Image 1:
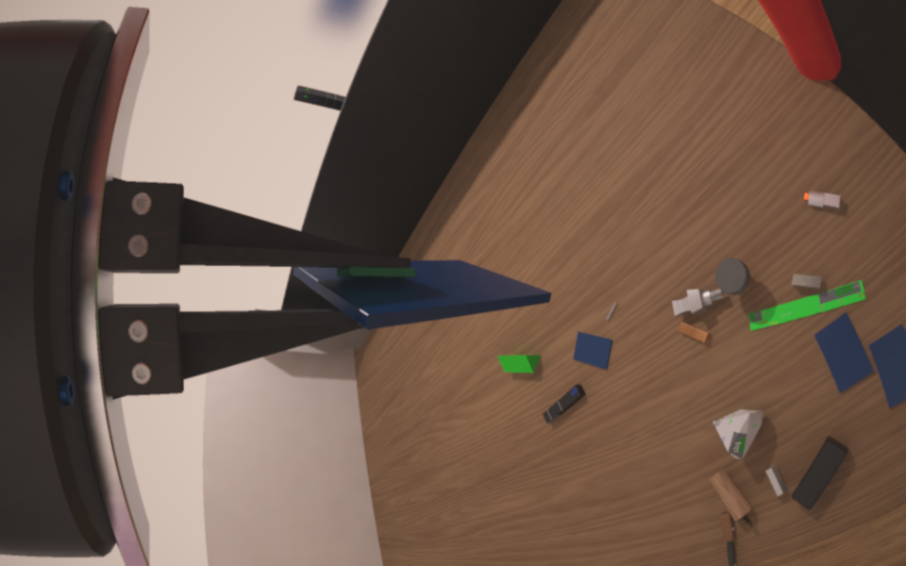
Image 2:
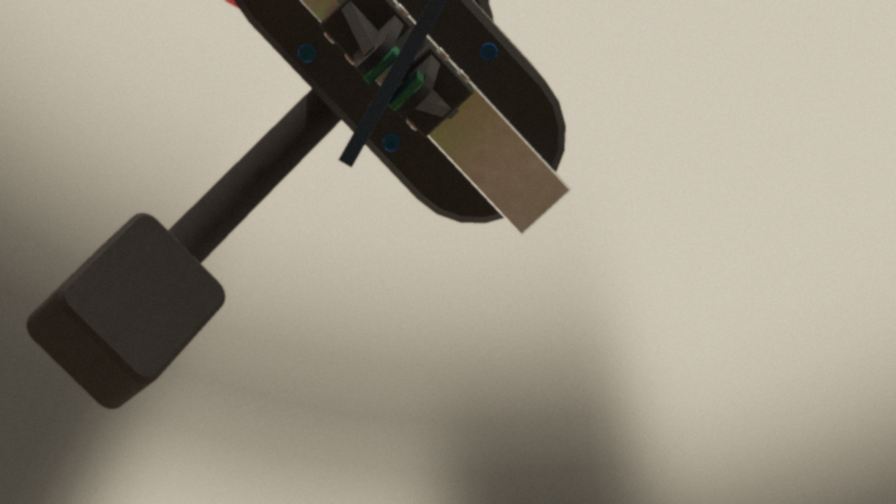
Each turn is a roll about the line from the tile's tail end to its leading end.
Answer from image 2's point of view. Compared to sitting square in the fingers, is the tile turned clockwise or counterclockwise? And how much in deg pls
17 degrees counterclockwise
